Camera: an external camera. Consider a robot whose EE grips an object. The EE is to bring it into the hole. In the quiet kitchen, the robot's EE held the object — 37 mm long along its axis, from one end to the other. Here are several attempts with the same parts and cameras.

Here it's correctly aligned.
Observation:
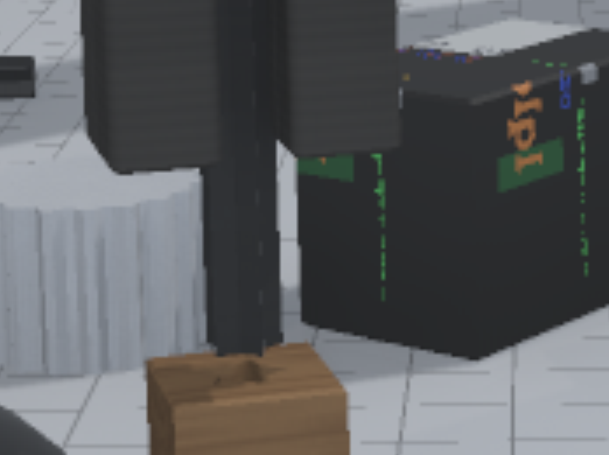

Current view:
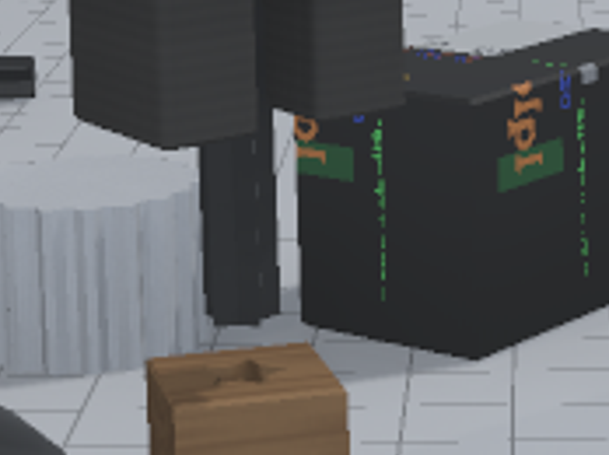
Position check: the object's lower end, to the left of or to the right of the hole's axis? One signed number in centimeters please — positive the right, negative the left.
-0.01
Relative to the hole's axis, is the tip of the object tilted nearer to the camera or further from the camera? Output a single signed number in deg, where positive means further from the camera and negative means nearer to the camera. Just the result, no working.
0
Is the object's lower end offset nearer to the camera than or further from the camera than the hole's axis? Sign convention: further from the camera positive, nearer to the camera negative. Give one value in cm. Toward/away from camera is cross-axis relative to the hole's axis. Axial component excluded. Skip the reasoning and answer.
+0.02
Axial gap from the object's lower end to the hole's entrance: 0.54 cm
